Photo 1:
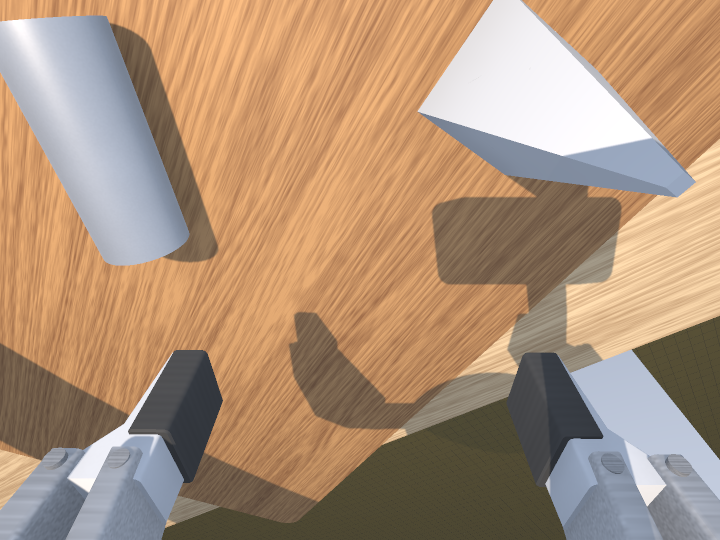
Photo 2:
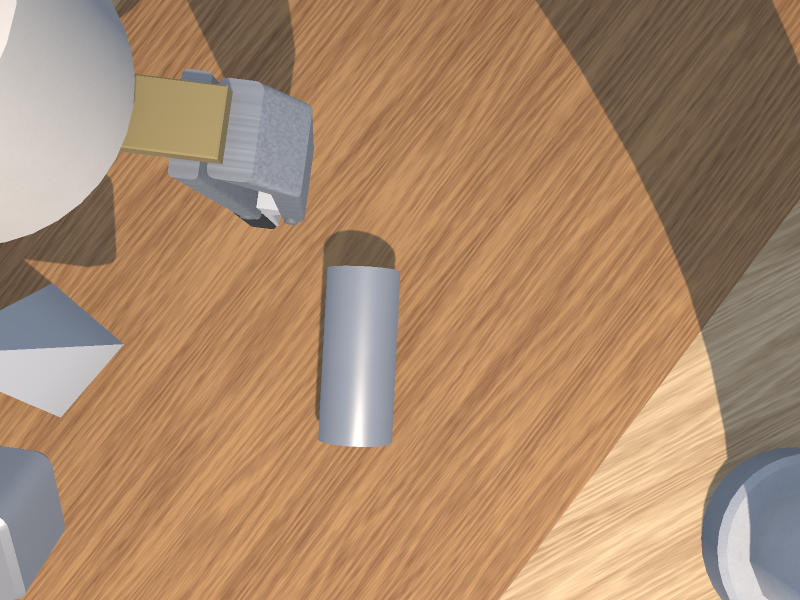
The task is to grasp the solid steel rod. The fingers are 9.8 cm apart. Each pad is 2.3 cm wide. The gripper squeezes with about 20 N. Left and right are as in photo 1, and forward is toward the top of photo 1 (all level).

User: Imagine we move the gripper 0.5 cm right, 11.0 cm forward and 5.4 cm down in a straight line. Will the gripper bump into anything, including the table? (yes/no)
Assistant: yes
